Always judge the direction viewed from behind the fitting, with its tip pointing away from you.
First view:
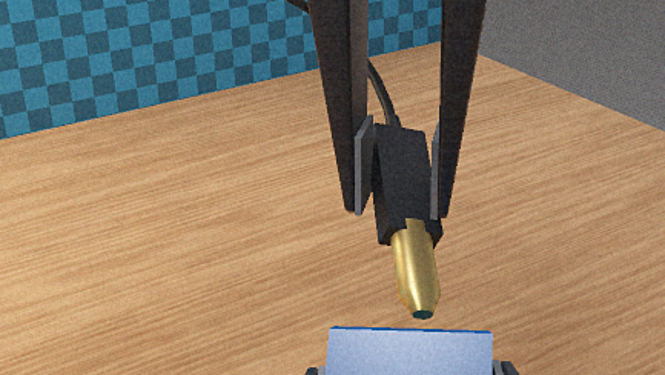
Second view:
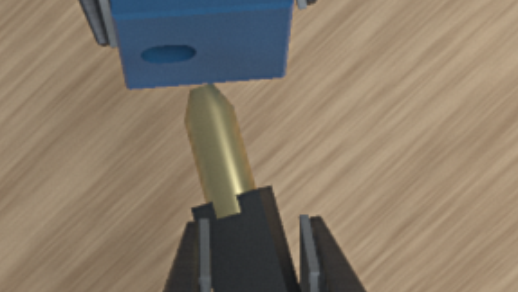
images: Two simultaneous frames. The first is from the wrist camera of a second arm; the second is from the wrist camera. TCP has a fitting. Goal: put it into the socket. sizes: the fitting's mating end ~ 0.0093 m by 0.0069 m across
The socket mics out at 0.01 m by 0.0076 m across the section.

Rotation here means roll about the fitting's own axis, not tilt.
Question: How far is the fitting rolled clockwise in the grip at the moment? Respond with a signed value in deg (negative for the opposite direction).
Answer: -24
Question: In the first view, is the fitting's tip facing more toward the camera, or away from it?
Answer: toward
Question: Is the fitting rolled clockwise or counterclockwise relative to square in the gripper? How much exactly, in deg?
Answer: counterclockwise, 24°
